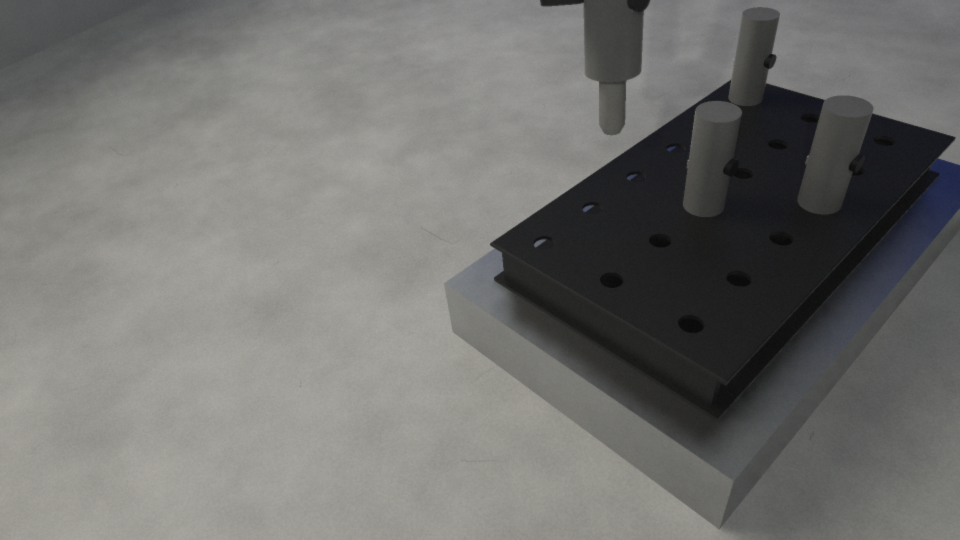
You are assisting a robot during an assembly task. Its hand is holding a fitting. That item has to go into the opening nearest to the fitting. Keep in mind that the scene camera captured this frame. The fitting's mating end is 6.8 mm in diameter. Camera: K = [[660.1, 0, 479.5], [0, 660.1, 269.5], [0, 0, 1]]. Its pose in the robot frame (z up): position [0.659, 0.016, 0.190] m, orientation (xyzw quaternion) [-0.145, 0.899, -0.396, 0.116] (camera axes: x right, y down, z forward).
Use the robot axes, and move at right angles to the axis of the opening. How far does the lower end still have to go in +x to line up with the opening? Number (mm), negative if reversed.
-2

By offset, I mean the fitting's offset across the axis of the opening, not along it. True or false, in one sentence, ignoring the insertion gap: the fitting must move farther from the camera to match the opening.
False, it must not move farther from the camera.

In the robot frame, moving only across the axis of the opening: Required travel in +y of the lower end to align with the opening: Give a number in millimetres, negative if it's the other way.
+1

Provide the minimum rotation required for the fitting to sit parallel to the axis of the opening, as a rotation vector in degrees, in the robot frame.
[-3, -2, 0]

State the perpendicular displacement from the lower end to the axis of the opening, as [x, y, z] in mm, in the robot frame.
[-2.0, 0.6, 0.0]

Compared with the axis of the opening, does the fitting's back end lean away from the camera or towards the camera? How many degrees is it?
Away, 3.4°

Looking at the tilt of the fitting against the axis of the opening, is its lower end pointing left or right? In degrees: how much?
Right, 1.5°

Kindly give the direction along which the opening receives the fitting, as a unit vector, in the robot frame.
[0.00, 0.00, -1.00]

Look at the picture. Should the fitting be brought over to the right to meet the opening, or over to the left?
right

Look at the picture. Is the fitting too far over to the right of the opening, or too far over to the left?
left

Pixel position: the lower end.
[611, 131]

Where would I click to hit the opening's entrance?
[611, 280]

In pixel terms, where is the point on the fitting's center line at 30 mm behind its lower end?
[613, 17]

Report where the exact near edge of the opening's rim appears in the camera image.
[611, 287]

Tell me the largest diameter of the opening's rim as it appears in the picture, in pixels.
24 px

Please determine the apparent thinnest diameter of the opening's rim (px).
16 px

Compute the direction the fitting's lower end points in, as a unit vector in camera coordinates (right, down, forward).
[0.11, 0.79, 0.61]

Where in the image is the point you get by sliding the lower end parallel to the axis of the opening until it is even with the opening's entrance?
[605, 277]
